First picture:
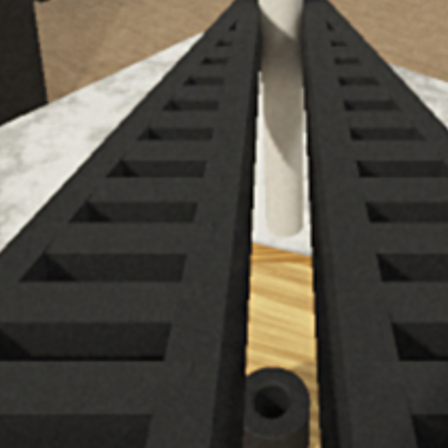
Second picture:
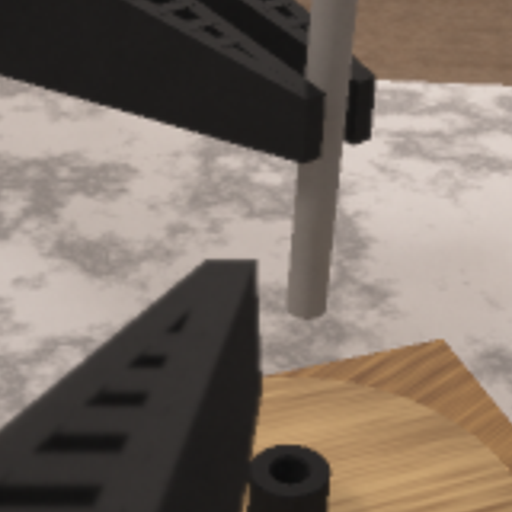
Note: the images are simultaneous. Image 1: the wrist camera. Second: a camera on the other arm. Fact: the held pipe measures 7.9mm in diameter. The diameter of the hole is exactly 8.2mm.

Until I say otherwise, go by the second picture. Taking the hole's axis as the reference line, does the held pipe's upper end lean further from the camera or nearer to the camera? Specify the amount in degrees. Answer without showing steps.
0°

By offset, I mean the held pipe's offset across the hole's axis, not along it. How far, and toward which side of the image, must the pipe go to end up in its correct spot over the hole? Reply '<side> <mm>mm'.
left 1.0mm

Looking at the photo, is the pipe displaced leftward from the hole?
No

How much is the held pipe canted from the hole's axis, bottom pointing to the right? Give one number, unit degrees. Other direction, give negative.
-1

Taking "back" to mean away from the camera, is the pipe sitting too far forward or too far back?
too far forward

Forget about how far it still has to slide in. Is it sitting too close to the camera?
Yes

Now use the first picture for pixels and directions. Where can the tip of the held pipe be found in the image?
x=285, y=224

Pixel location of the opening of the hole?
x=271, y=399

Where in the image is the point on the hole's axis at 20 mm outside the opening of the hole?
x=271, y=334

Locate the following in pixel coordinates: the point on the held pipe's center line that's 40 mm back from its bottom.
x=281, y=52

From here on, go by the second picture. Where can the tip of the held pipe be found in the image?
x=305, y=307

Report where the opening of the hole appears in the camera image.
x=290, y=469

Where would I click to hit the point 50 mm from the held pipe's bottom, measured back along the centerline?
x=327, y=76

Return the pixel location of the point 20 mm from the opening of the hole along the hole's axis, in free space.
x=295, y=395

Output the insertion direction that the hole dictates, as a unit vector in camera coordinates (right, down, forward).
[-0.10, 0.85, 0.51]

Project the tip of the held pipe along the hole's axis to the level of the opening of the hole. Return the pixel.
x=293, y=485

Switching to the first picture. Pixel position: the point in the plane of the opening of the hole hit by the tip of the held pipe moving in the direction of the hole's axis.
x=284, y=381

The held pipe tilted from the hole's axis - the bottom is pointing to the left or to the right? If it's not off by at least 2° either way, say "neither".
neither
